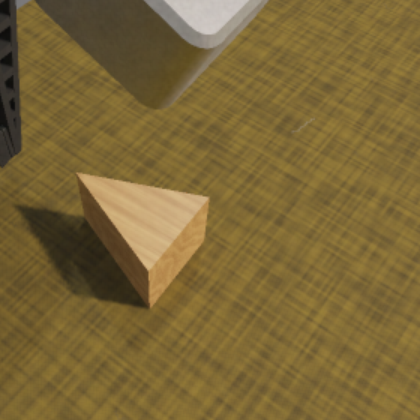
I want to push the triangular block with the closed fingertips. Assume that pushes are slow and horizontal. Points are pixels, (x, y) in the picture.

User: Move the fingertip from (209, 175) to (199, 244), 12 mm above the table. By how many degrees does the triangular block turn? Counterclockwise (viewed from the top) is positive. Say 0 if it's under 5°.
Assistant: -38
